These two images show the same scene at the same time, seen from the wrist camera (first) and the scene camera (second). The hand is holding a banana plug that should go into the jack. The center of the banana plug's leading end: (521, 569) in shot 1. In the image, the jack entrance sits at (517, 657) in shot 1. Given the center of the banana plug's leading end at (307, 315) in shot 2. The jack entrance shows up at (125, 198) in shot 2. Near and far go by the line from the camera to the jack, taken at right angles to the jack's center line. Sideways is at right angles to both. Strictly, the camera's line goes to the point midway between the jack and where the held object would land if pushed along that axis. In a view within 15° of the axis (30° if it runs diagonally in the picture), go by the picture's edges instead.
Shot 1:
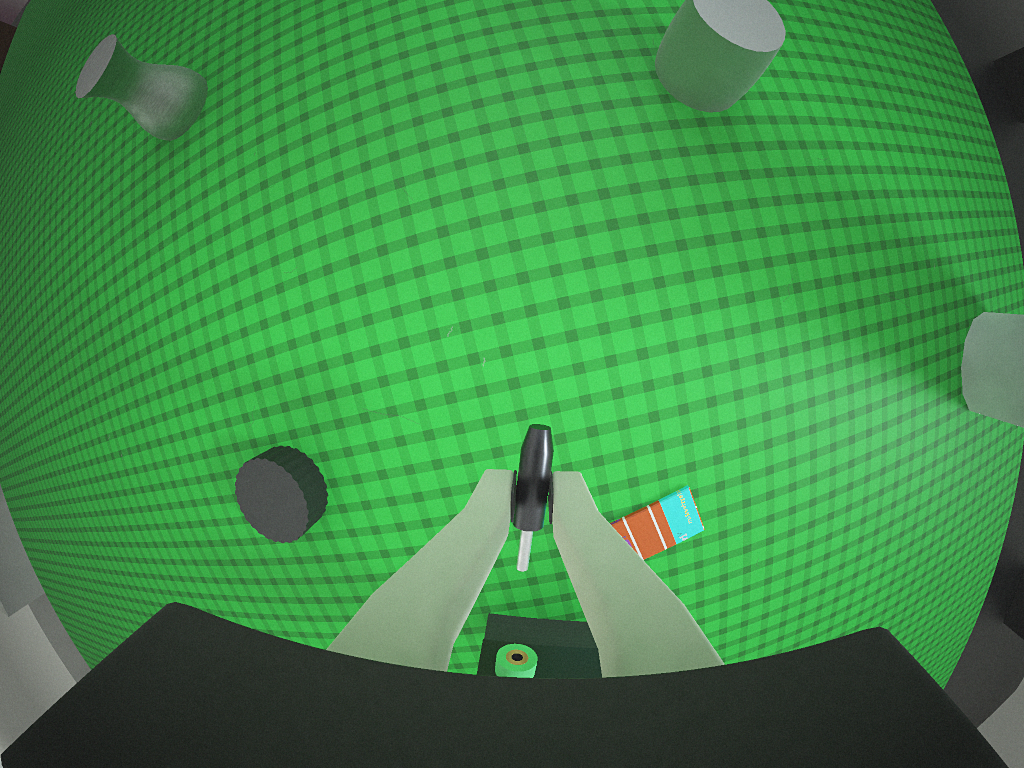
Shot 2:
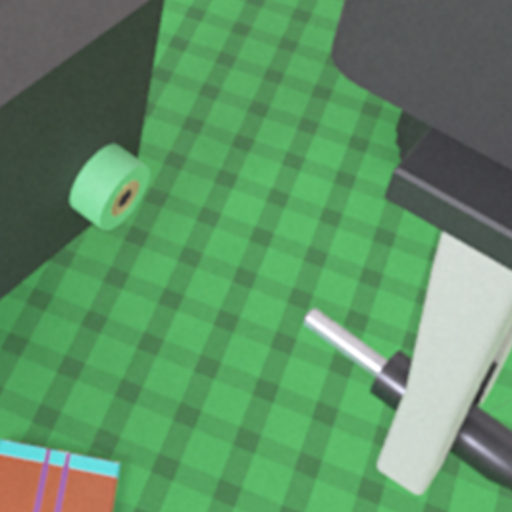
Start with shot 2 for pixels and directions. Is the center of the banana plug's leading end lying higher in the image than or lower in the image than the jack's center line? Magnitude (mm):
2.8 mm higher
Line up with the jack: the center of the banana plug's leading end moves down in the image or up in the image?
down
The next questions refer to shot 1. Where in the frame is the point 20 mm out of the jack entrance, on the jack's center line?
(522, 621)
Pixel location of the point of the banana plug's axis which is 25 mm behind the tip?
(530, 504)
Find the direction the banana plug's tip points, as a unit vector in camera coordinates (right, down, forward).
[-0.10, 0.98, 0.16]
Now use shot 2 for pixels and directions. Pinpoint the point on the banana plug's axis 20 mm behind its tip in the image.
(393, 377)
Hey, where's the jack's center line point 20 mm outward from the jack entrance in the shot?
(200, 253)
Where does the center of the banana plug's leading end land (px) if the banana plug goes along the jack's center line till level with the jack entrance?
(134, 188)
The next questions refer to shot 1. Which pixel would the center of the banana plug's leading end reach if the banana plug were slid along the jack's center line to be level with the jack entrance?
(509, 657)
